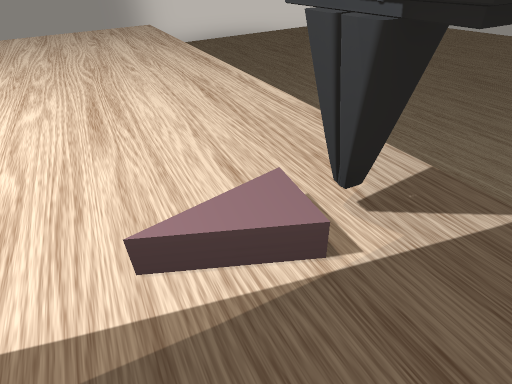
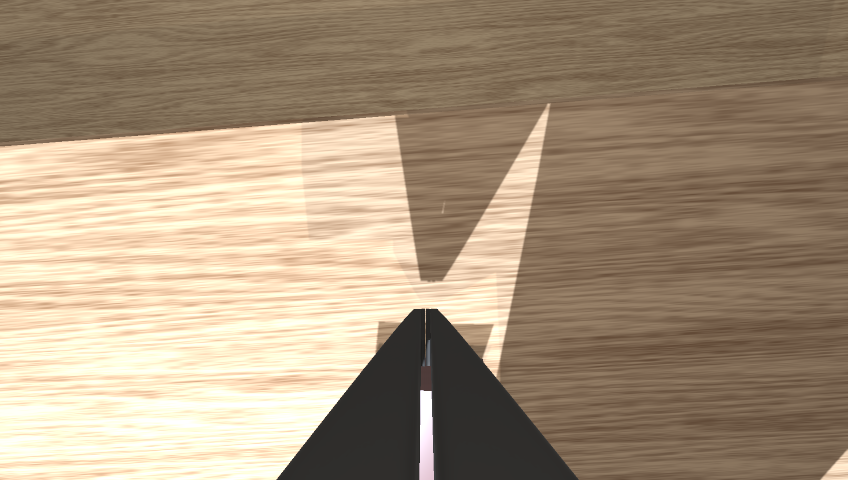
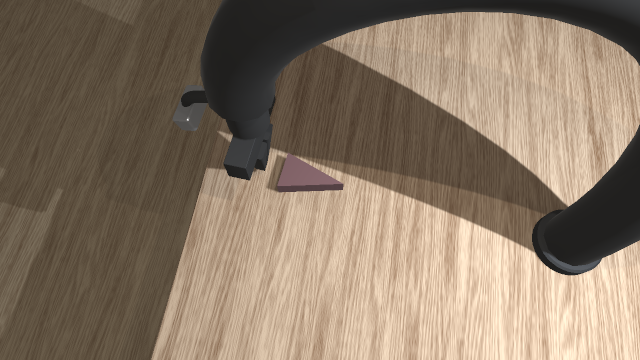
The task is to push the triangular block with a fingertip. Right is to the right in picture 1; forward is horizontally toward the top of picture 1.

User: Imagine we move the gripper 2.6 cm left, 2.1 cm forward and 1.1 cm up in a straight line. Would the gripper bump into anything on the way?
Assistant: No
